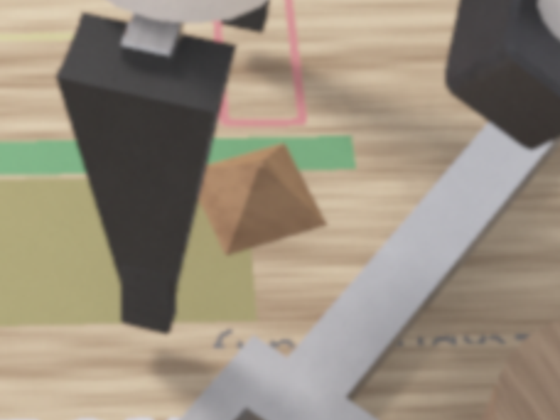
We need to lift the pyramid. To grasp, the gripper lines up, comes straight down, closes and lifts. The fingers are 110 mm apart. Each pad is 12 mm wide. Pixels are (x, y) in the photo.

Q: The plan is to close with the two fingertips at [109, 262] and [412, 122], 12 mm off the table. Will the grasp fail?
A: Yes.
